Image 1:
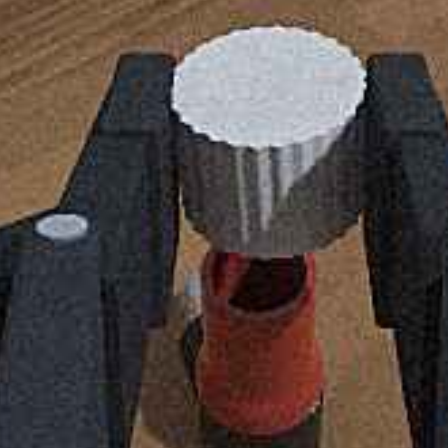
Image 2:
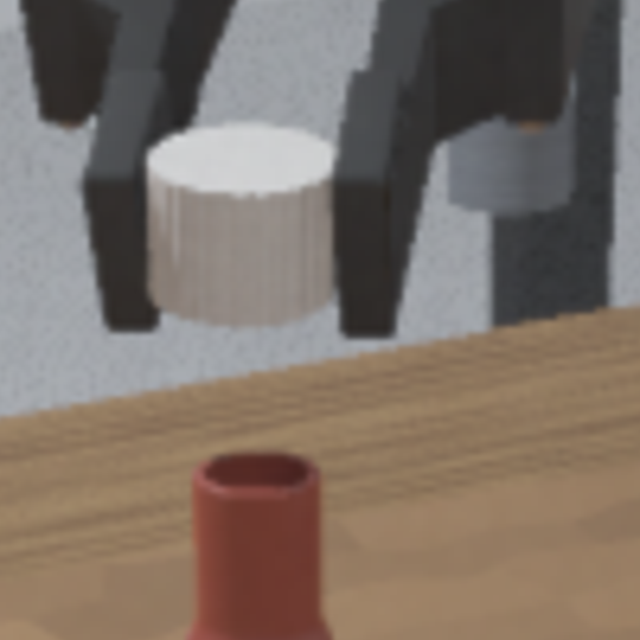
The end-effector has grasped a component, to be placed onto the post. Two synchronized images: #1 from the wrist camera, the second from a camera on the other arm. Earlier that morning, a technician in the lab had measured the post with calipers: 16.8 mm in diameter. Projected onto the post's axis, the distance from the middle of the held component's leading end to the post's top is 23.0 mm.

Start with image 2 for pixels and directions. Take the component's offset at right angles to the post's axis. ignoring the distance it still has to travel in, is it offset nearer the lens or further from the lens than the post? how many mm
further from the lens, 5 mm
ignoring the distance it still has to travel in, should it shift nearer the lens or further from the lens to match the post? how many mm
nearer the lens, 5 mm
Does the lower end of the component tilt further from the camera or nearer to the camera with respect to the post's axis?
Further
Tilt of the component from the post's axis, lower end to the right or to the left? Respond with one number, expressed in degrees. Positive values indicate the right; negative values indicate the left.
-1.6
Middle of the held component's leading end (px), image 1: (274, 193)
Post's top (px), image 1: (258, 271)
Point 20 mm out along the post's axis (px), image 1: (257, 180)
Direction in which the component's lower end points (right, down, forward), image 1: [0.05, 0.79, 0.60]
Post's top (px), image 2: (256, 471)
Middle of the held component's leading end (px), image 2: (241, 288)
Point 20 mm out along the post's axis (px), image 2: (253, 323)
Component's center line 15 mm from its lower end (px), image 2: (243, 178)
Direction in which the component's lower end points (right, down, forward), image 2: [0.03, 0.87, 0.49]
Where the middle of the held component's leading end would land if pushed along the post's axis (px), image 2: (245, 457)
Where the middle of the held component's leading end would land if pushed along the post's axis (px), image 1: (274, 299)
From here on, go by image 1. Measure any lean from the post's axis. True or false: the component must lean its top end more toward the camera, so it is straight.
True
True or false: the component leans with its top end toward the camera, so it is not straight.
False
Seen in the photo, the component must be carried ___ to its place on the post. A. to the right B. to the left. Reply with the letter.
B
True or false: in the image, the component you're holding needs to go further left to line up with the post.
True
